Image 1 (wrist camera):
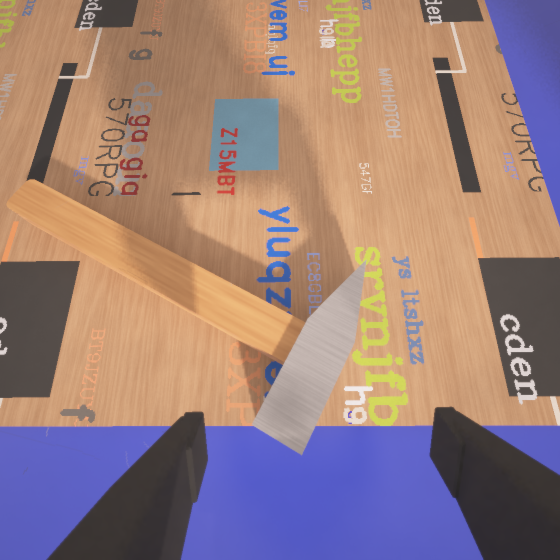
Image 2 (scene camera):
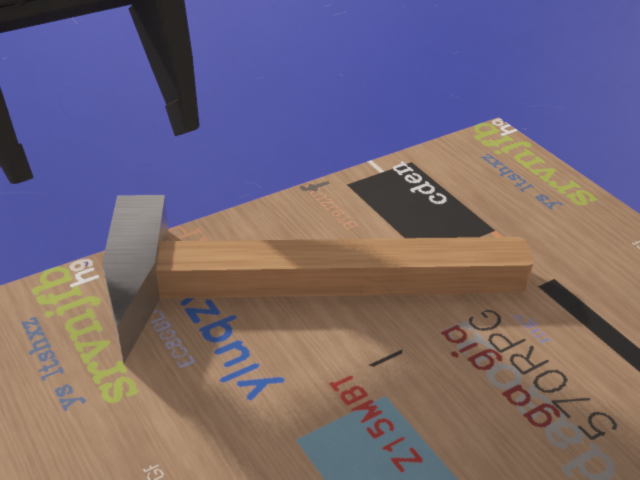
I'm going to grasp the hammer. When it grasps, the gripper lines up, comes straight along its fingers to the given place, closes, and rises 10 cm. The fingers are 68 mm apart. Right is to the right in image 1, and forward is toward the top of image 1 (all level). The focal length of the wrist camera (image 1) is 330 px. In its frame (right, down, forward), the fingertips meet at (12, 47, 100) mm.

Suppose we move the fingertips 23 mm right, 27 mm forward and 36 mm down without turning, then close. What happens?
A finger hits the hammer on the way in.

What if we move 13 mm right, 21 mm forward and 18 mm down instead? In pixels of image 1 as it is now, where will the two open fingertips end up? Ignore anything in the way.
(257, 369) and (438, 365)
